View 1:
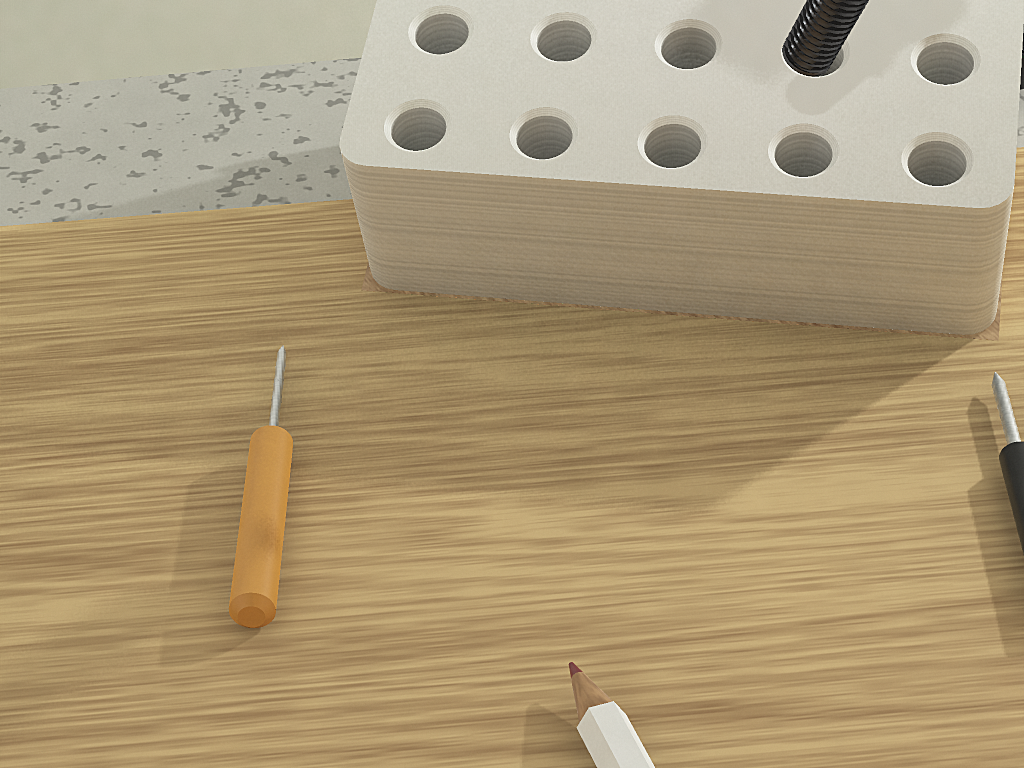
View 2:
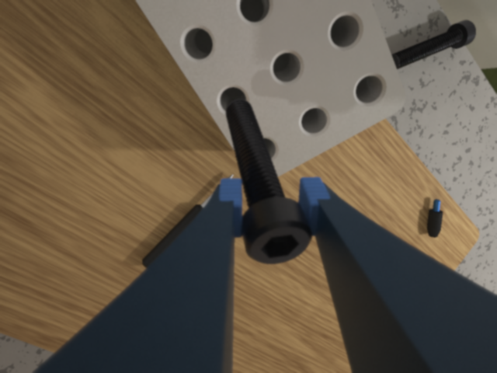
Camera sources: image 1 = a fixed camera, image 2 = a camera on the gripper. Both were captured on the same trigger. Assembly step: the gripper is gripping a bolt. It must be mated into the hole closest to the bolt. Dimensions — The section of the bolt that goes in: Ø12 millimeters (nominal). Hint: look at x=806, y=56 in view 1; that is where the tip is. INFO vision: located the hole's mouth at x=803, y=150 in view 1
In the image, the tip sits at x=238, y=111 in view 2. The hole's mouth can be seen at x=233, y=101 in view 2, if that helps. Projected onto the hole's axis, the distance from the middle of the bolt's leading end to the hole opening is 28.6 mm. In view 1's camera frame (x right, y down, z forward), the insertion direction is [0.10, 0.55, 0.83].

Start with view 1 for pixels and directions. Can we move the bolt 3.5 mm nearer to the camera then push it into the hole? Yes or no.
No. Tilt the bolt's tail end 19° to the left and 3° further from the camera, pivoting on its tip. Then make that move, and slide it straight in.
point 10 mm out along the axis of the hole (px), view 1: x=803, y=122
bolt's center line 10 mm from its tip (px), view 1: x=821, y=28
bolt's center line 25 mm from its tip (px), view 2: x=249, y=146
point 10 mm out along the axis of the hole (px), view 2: x=232, y=105
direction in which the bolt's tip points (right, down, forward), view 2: [-0.18, -0.68, 0.71]
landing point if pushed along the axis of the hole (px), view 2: x=239, y=97
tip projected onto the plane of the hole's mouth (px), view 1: x=804, y=138
